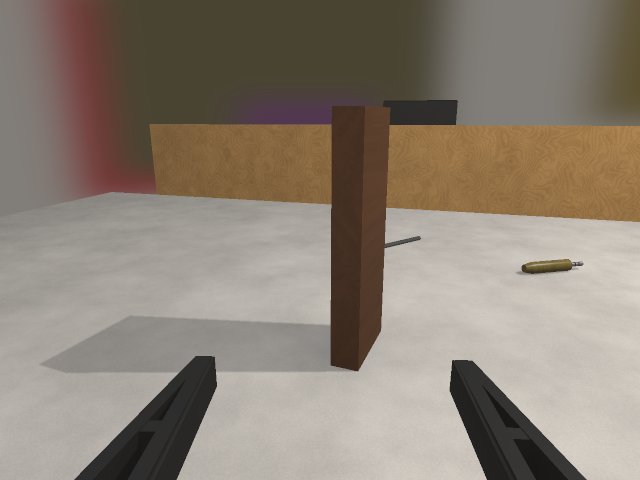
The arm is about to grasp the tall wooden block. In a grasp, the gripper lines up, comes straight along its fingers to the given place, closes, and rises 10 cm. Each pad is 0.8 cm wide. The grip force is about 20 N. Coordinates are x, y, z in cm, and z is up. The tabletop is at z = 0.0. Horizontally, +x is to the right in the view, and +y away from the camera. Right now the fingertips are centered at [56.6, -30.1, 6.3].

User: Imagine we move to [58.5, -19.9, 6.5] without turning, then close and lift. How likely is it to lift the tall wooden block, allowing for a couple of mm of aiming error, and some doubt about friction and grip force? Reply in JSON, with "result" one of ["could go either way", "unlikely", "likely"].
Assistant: {"result": "could go either way"}

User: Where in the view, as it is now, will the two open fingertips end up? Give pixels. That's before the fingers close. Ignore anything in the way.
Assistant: [305, 243] and [426, 244]

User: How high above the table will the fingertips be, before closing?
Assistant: 6.5 cm

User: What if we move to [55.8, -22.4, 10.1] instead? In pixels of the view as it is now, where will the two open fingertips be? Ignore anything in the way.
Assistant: [234, 173] and [379, 173]

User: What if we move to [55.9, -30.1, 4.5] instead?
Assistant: [193, 435] and [416, 440]

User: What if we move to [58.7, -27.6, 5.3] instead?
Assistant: [304, 355] and [492, 357]
